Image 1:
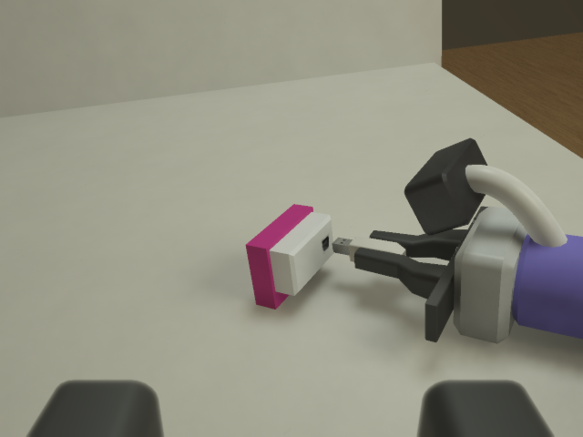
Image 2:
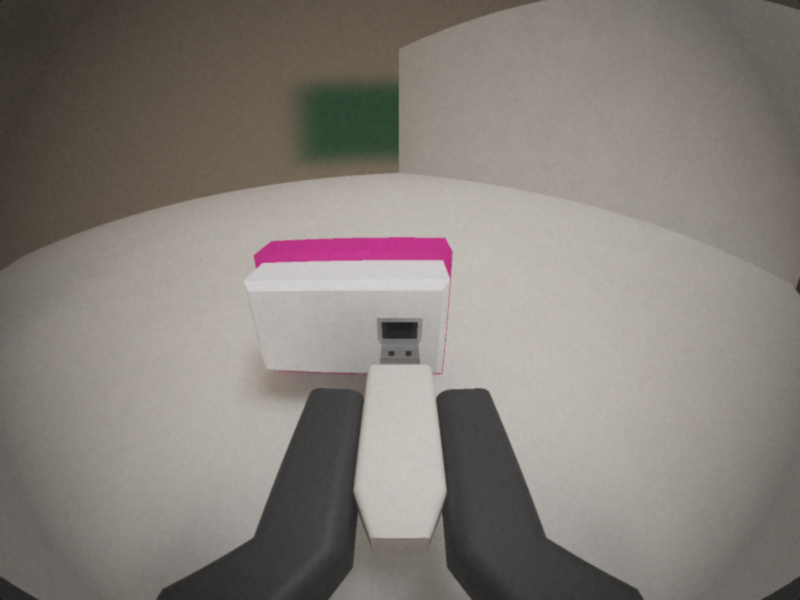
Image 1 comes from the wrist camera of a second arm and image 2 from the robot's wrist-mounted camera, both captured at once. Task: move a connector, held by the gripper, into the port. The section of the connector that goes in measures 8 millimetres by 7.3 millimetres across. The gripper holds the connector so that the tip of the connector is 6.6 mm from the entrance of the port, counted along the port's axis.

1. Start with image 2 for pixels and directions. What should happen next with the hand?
It's lined up and straight, so guide it straight in.
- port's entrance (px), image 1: (325, 243)
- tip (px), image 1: (335, 245)
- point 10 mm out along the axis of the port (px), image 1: (340, 246)
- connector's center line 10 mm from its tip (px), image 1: (350, 247)
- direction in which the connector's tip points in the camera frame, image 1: [-0.86, -0.14, 0.50]
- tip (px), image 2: (399, 351)
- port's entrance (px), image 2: (399, 335)
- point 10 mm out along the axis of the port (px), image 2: (399, 360)
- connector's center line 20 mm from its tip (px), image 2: (399, 416)
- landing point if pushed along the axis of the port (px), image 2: (399, 335)
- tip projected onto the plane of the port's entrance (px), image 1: (325, 243)
